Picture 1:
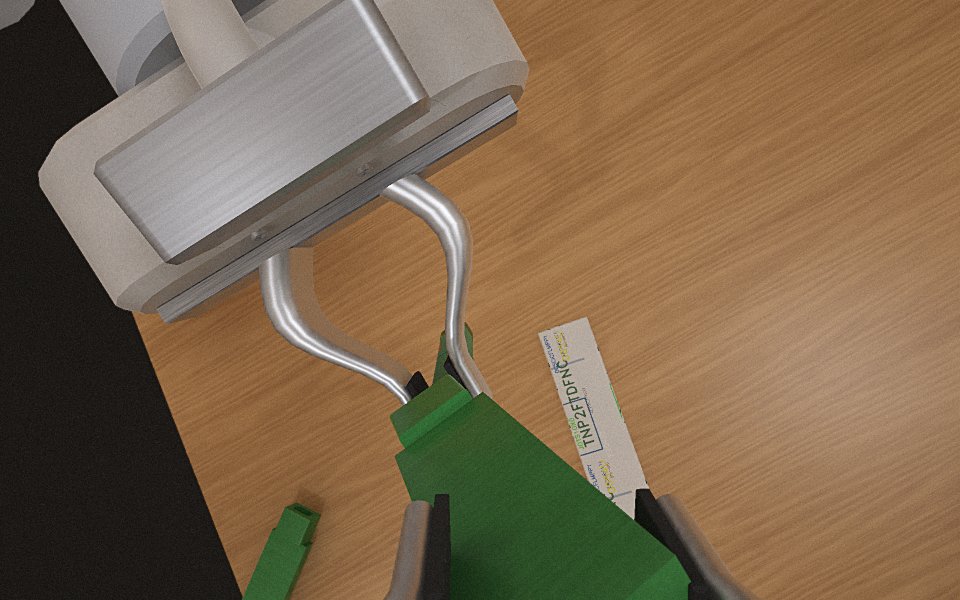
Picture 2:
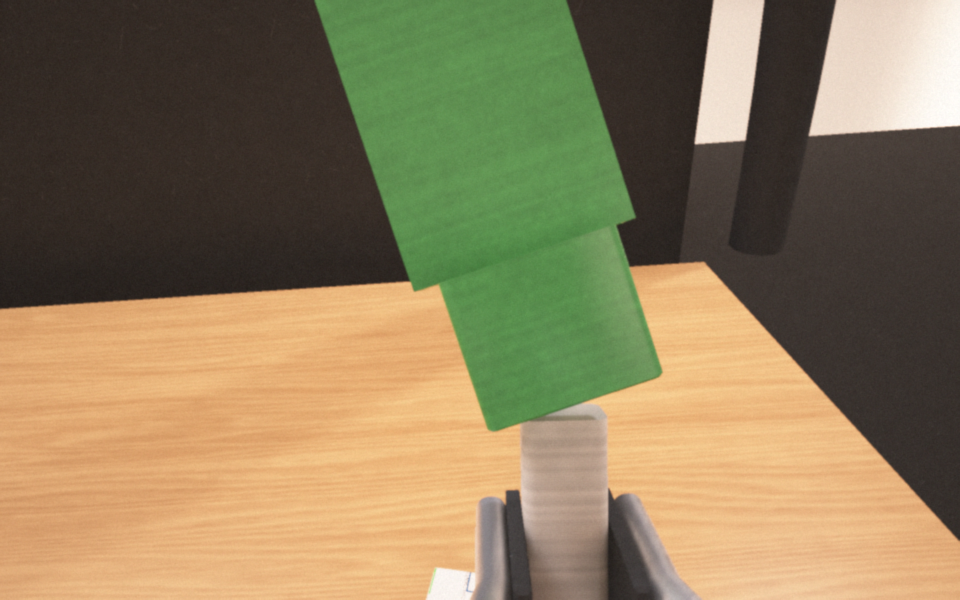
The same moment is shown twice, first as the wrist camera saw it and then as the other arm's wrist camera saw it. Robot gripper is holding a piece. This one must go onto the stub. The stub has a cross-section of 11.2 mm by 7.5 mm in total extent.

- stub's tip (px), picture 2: (562, 411)
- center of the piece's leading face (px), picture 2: (564, 389)
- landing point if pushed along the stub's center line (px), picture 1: (435, 408)
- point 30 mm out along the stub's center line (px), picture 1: (444, 496)
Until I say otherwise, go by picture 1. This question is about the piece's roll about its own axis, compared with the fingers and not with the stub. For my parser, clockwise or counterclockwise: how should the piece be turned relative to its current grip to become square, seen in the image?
clockwise
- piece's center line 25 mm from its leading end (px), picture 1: (458, 451)
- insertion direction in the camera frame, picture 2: [0.03, 1.00, 0.09]
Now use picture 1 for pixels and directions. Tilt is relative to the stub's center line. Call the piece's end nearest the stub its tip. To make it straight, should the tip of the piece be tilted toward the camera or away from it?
The tip should be tilted 8.2° toward the camera.
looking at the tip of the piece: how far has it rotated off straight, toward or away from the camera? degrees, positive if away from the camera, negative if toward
+8.2°
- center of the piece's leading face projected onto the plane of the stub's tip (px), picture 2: (565, 434)
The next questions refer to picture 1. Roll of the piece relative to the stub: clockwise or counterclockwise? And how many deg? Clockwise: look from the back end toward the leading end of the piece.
1.1° counterclockwise
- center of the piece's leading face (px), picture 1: (434, 417)
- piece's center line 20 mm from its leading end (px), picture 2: (511, 227)
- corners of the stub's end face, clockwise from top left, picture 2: (518, 405), (597, 403), (610, 419), (522, 421)
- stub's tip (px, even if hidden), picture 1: (449, 435)
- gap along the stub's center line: 5.4 mm
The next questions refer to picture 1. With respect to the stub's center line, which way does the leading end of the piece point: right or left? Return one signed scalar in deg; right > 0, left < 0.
-15.1
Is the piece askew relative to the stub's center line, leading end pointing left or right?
left
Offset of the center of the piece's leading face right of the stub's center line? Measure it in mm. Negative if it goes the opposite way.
-4.5
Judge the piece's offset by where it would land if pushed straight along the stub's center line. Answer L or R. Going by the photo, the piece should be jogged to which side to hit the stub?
R
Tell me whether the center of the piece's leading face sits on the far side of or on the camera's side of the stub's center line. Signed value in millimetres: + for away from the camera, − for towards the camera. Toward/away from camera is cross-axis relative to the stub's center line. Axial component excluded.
-7.6
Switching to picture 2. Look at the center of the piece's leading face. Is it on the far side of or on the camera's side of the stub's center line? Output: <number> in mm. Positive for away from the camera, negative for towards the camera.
-8.8
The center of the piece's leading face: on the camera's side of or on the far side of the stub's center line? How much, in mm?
8.8 mm to the camera's side
